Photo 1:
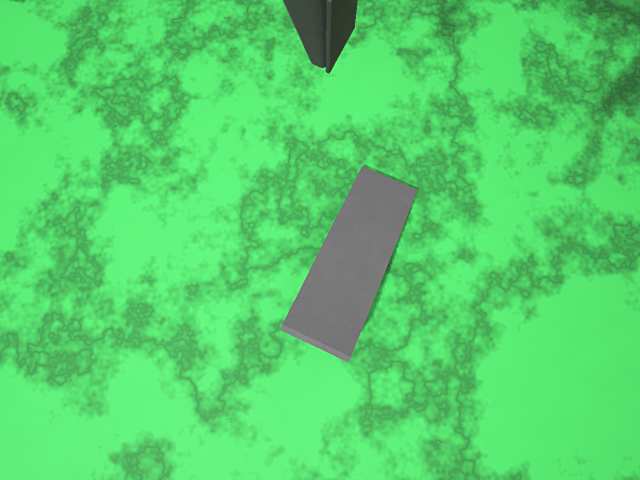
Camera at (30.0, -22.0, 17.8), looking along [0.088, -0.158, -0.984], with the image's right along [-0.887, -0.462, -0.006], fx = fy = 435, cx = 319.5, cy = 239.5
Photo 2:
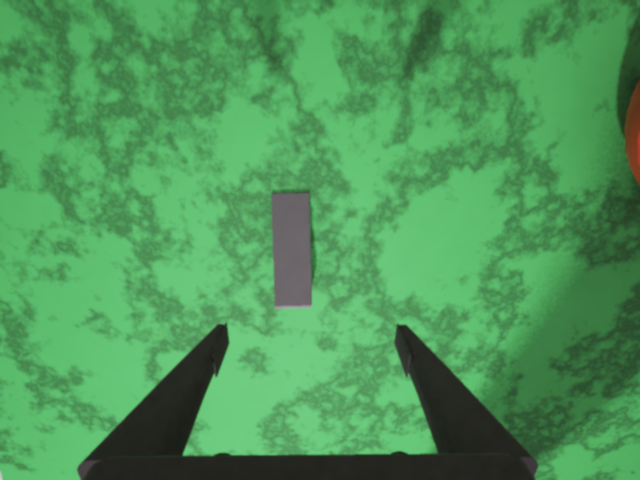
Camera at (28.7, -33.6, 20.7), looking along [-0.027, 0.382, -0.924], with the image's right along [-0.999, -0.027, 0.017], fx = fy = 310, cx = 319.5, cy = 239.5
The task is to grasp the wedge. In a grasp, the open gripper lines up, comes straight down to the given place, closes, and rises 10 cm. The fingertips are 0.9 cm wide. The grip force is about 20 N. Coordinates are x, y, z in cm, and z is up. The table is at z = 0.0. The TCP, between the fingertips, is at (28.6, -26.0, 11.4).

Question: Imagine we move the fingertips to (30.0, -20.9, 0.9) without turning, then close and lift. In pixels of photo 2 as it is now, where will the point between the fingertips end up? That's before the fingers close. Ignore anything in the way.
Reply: (293, 295)

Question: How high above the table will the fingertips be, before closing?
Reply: 0.9 cm

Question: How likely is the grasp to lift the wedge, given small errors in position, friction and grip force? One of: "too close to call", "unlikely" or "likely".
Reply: too close to call

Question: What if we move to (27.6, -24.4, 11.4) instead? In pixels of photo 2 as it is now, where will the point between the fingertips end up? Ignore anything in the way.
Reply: (337, 366)

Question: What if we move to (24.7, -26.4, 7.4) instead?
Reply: (392, 273)
